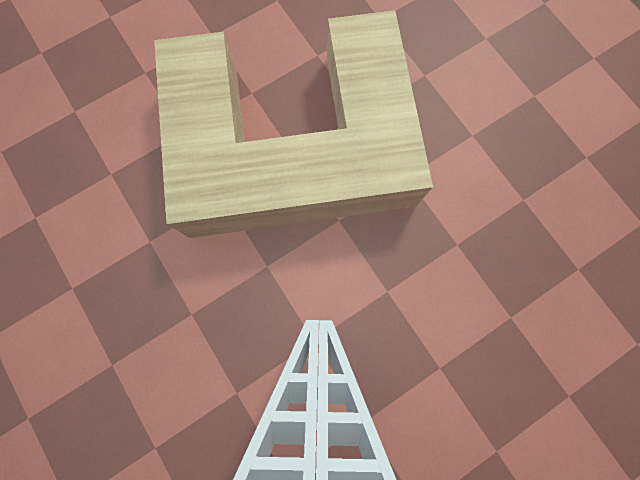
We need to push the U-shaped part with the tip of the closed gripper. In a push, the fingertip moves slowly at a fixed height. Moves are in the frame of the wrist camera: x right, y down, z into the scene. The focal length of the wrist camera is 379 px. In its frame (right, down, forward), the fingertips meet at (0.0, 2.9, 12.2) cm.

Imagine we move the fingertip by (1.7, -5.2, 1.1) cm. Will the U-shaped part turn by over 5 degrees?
Yes
